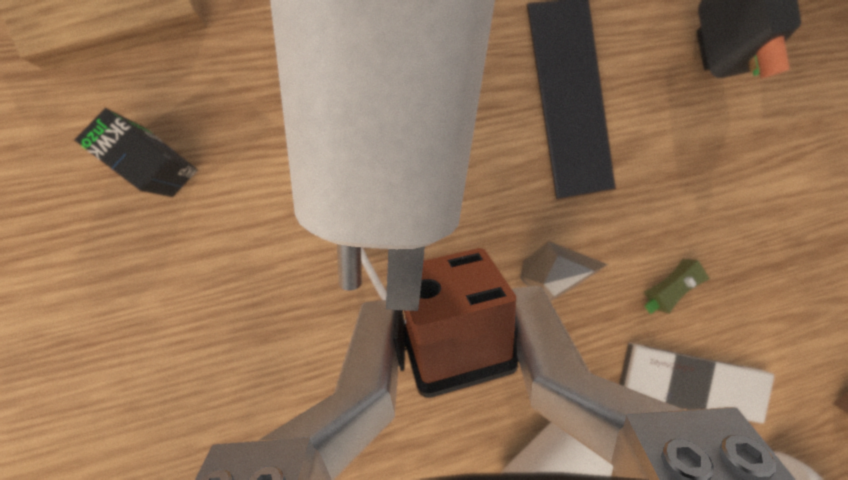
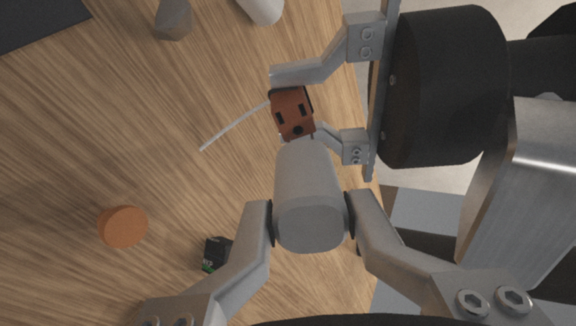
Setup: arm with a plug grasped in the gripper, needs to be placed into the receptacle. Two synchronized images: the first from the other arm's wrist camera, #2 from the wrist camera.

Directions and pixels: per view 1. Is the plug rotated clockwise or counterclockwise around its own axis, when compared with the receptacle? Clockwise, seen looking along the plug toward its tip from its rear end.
clockwise
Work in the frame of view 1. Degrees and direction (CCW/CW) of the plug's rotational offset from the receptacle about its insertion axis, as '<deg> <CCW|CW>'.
13 CW
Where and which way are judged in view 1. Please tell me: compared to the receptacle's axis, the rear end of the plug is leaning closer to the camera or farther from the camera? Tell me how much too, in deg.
1° farther
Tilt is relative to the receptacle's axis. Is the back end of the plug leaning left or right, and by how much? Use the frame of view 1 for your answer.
Right, 11°
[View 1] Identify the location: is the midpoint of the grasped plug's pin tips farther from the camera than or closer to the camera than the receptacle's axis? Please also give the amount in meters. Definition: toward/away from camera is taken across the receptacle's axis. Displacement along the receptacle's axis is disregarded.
0.0008 m closer
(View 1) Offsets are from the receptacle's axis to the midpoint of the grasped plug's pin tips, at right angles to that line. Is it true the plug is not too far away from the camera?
Yes
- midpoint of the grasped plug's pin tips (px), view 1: x=378, y=286
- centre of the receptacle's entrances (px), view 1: x=452, y=282
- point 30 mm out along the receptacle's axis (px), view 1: x=444, y=150
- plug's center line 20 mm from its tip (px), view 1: x=380, y=201
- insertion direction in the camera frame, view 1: [0.09, 0.81, 0.58]
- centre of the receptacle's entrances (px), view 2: x=294, y=122
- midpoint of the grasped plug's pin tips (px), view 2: x=301, y=147
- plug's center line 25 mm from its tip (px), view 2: x=304, y=170
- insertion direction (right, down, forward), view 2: [-0.07, -0.66, 0.74]
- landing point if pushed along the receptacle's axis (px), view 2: x=301, y=144
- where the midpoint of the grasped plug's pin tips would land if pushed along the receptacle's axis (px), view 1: x=380, y=295
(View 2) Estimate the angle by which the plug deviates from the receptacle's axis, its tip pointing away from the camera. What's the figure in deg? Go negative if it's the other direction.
11
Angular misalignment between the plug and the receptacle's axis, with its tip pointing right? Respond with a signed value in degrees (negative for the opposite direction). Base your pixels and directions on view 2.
2
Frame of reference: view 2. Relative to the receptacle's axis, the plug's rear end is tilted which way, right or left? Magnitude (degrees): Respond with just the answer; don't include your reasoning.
2° left
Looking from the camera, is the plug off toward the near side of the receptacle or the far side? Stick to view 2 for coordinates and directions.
Far side
